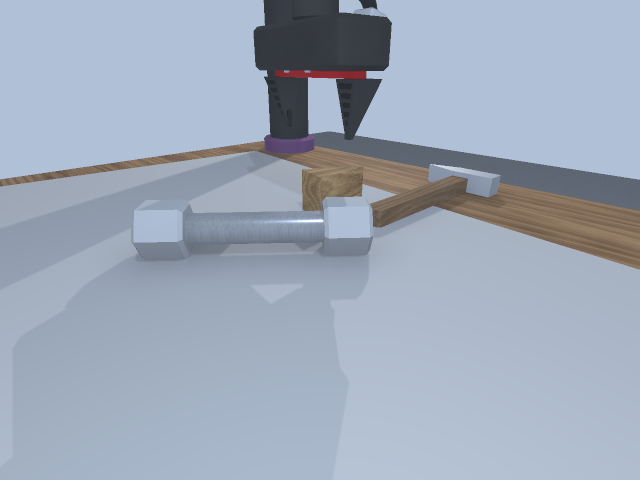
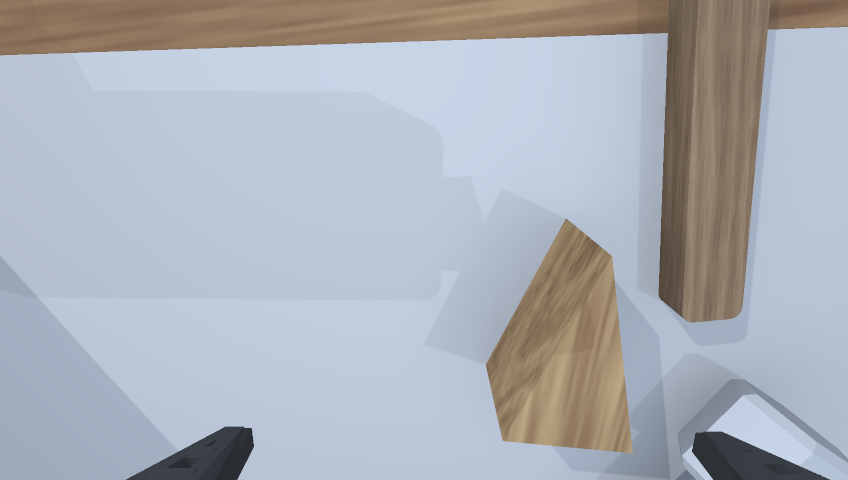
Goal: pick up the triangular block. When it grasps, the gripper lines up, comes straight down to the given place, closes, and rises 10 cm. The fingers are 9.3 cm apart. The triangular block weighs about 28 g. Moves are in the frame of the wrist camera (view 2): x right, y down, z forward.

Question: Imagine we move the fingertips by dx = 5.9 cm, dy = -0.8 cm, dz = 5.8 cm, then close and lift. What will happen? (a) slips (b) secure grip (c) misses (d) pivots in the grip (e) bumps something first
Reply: b

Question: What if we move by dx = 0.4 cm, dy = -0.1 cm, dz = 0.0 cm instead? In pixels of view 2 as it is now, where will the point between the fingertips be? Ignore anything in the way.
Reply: (492, 431)

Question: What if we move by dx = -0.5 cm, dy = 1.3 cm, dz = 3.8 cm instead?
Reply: (441, 428)
